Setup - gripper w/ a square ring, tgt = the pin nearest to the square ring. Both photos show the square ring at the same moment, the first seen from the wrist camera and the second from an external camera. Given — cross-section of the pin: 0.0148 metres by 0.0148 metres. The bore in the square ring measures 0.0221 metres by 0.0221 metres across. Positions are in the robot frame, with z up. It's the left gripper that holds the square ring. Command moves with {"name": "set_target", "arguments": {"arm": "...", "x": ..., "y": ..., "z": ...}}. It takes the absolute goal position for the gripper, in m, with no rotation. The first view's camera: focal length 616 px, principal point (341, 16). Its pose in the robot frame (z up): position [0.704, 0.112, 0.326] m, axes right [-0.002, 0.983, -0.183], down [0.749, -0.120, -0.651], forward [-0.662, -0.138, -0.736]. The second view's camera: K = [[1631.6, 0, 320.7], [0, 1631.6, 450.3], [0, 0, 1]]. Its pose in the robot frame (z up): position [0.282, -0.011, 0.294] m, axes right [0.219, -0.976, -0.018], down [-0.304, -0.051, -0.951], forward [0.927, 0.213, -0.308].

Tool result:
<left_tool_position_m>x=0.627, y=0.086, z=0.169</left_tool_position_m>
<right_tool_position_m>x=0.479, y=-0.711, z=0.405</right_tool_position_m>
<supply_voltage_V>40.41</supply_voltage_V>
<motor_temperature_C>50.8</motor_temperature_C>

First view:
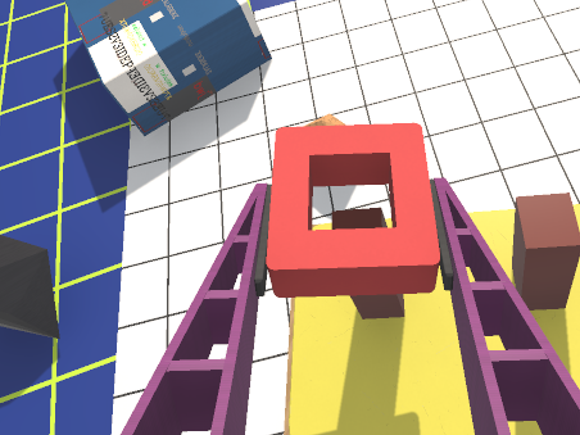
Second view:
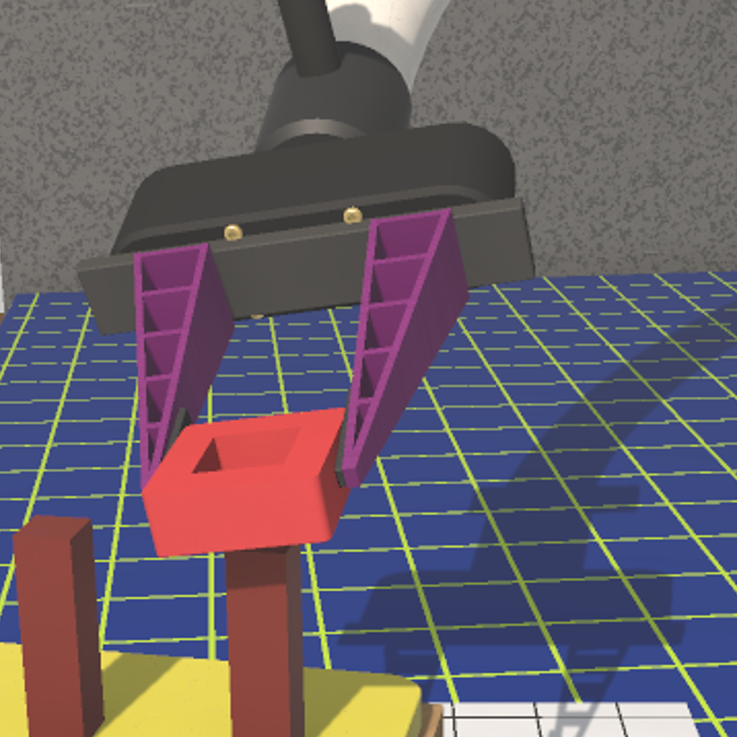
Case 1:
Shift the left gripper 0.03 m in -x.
{"name": "set_target", "arguments": {"arm": "left", "x": 0.597, "y": 0.086, "z": 0.169}}
